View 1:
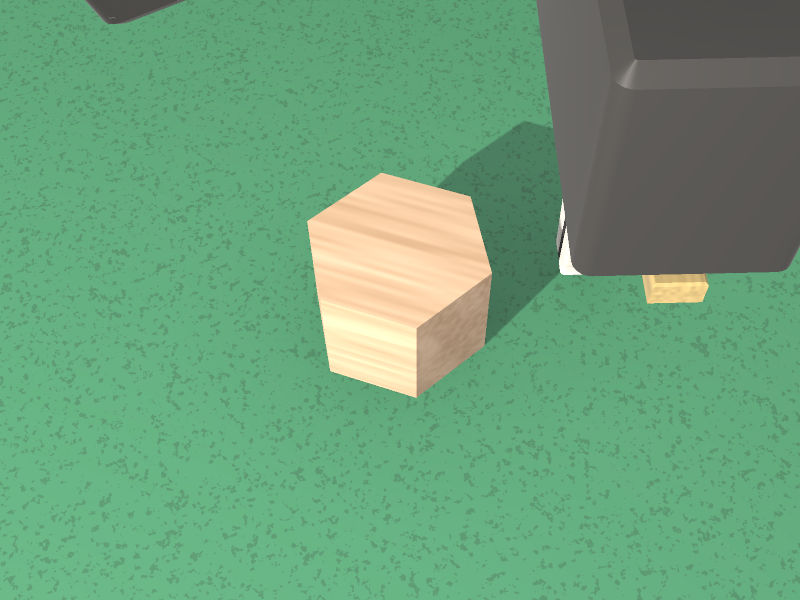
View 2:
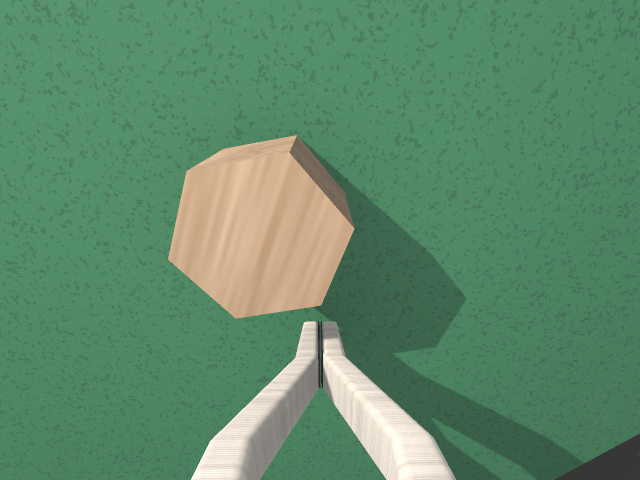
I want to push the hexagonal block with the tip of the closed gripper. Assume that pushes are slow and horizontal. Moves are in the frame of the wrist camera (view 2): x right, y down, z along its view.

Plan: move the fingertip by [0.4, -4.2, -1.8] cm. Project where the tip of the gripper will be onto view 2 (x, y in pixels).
[332, 218]

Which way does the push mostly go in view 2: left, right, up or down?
up

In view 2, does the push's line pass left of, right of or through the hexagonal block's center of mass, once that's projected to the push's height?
Right of it

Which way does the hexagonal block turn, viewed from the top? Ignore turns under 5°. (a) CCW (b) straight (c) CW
a
